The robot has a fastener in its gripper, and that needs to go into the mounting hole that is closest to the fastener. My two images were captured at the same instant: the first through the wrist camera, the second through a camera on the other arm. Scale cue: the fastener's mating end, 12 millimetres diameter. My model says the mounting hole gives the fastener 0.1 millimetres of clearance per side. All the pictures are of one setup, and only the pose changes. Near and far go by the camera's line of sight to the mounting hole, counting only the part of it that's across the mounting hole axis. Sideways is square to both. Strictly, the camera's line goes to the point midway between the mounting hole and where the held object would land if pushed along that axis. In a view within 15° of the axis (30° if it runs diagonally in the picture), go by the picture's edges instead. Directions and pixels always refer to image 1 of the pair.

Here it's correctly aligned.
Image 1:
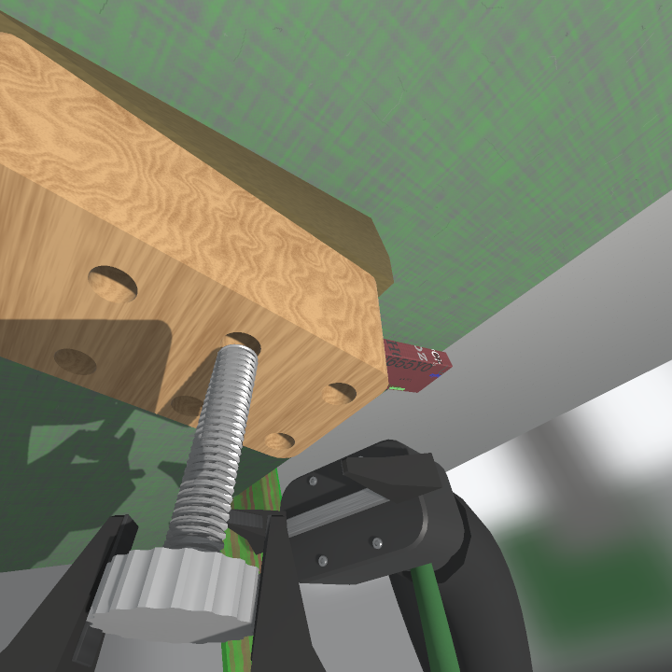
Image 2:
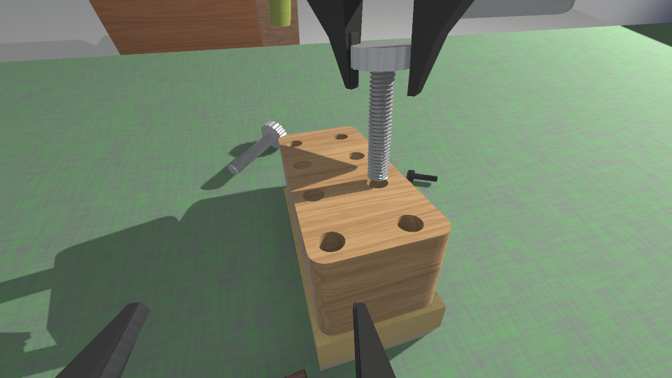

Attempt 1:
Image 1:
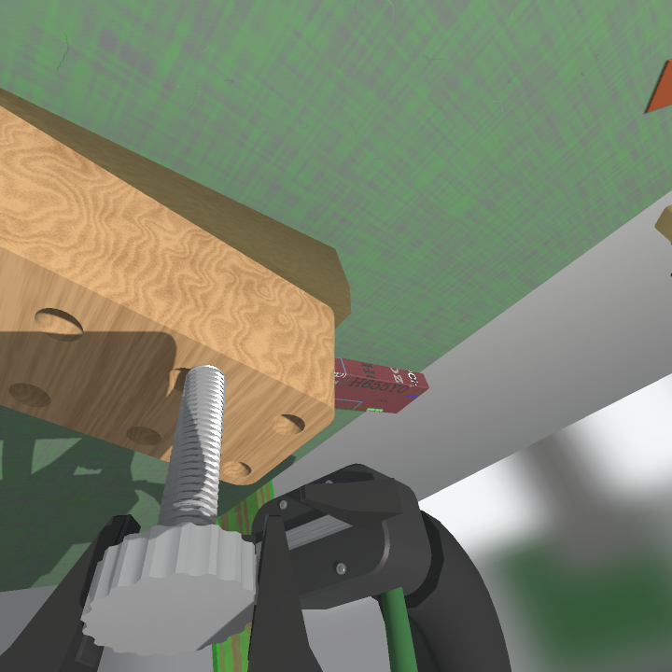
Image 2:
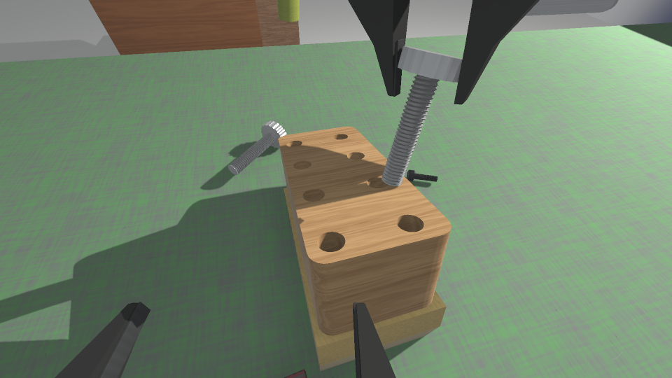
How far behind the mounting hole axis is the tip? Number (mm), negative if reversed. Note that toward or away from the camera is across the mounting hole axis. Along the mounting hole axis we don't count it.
-5.6

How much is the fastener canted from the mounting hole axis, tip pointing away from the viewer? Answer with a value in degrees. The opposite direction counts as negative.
+12
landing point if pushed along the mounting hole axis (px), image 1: [207, 374]
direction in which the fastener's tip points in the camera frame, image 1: [-0.18, -0.54, 0.82]

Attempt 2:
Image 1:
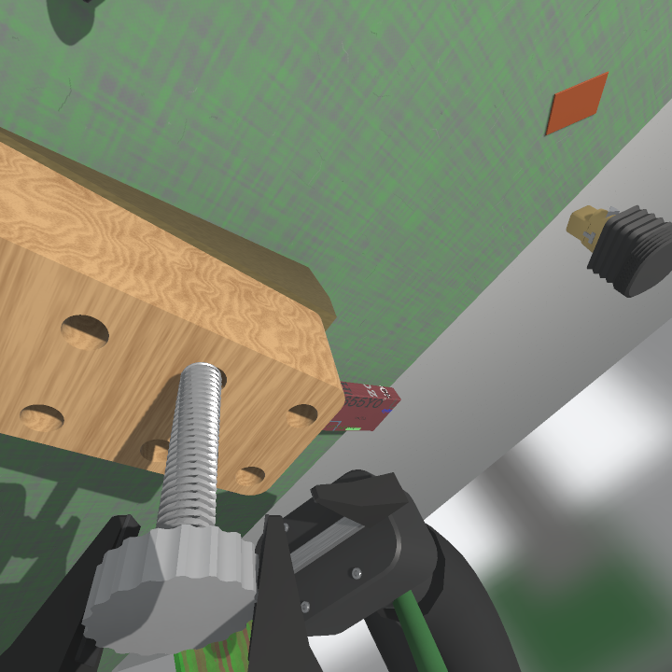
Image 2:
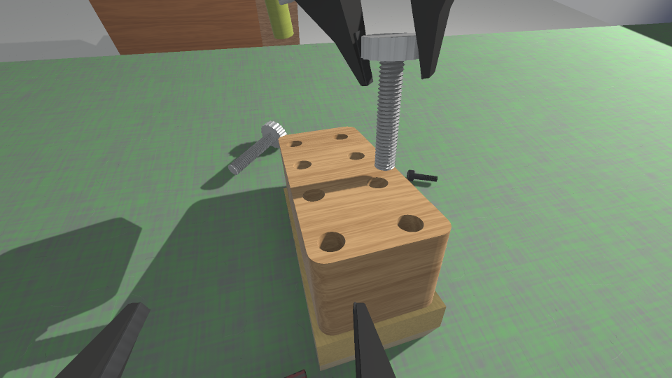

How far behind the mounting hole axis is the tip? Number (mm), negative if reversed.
-7.4

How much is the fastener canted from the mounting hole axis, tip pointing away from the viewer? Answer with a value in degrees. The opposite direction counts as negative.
0
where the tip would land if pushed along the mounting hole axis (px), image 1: [203, 361]
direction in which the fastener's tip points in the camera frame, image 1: [-0.20, -0.56, 0.80]
